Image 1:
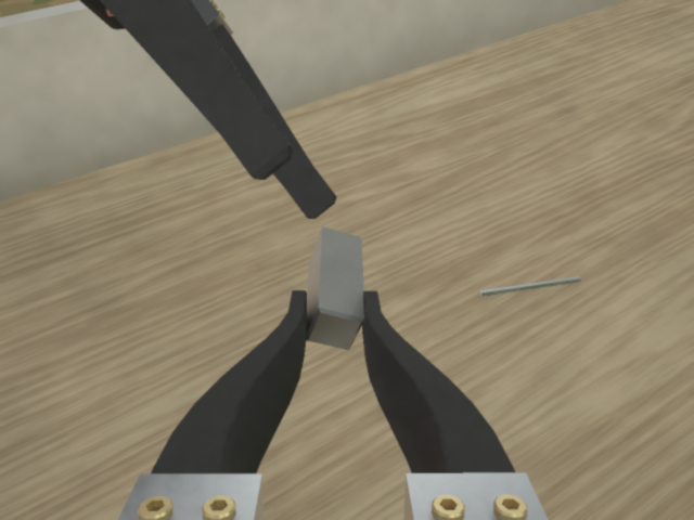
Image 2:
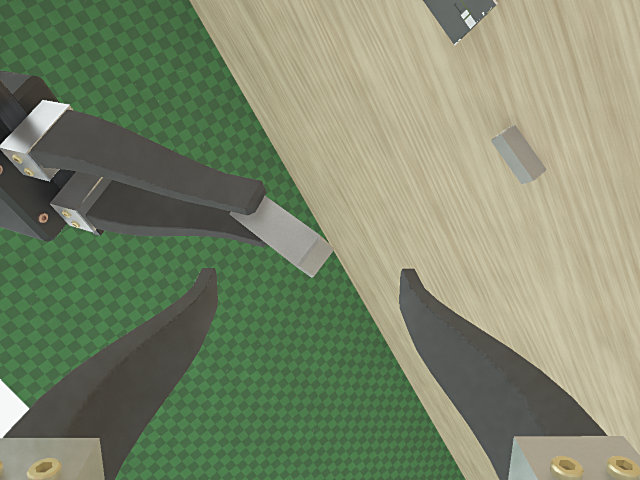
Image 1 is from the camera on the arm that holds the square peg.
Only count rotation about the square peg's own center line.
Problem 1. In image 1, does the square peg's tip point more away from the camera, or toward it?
Away
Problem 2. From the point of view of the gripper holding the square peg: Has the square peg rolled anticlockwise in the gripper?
No
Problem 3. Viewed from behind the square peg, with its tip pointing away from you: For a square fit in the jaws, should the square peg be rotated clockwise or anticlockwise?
Anticlockwise
